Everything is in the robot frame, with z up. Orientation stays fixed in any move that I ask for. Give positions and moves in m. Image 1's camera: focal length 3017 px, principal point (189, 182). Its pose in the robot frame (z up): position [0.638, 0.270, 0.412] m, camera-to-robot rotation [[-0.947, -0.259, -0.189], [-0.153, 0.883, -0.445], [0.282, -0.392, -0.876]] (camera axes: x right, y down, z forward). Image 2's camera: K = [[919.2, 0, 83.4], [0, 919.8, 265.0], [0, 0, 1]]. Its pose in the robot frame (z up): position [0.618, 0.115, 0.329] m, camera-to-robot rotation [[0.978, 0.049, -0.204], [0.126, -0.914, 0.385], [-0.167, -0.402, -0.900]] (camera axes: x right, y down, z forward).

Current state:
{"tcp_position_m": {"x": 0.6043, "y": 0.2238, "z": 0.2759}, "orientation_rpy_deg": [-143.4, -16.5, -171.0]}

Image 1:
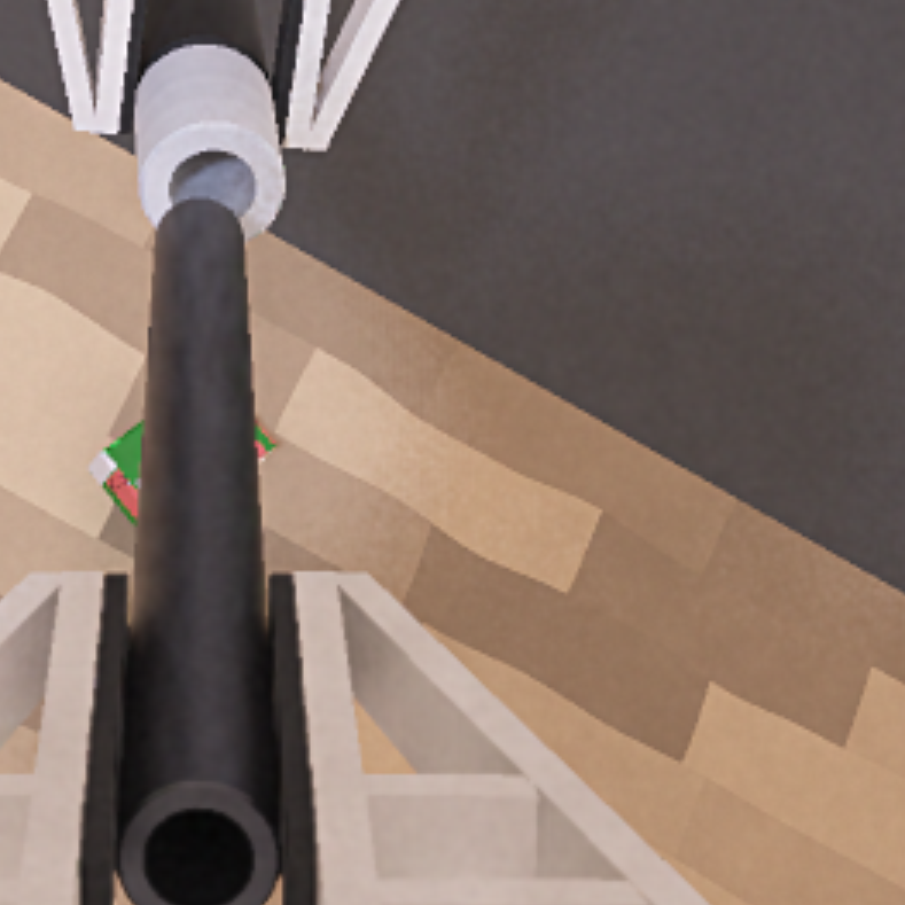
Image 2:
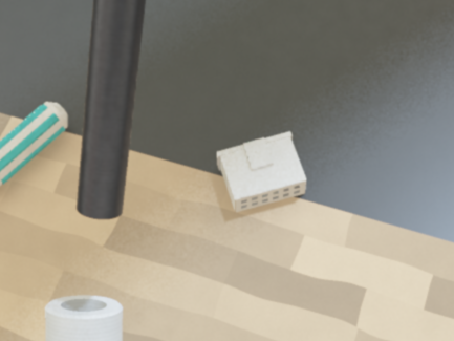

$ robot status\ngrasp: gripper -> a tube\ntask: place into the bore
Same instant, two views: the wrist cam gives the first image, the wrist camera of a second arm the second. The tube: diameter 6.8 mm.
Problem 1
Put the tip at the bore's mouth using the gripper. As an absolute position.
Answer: {"x": 0.6014, "y": 0.2134, "z": 0.2643}
